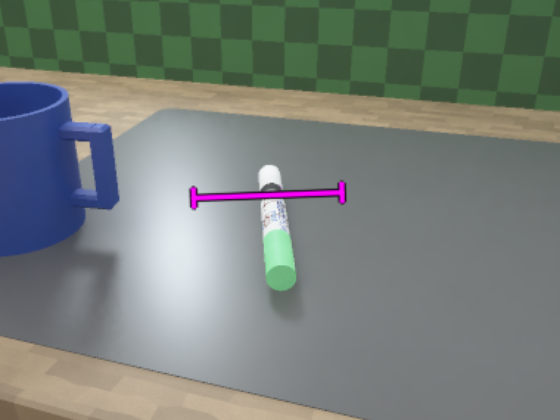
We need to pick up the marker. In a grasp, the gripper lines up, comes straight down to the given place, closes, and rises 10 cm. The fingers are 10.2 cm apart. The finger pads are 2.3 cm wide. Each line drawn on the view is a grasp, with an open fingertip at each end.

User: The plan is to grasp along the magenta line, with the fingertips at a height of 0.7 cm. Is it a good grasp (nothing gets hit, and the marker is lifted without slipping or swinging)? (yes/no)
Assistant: yes
